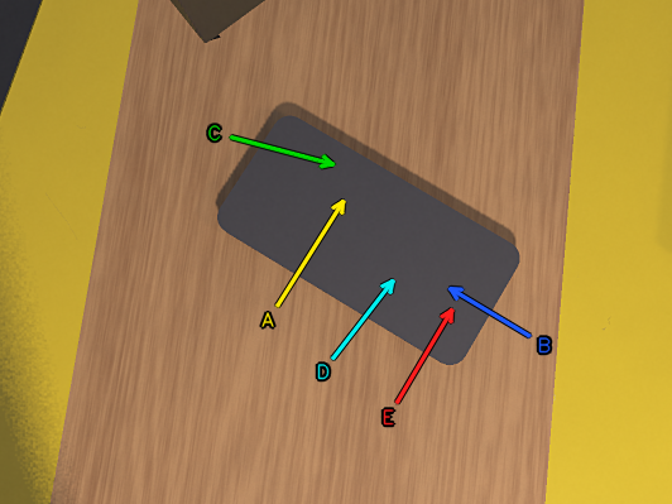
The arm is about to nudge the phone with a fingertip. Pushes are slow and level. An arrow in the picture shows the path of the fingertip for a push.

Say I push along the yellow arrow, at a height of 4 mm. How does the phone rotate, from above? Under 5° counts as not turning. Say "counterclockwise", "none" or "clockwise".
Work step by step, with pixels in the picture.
The push goes from [277, 305] to [343, 201].
In the picture, it goes mostly up.
The center of mass is at [368, 238].
The push's line passes left of the center of mass.
Pushing up, left of the center of mass, turns it clockwise.
Answer: clockwise
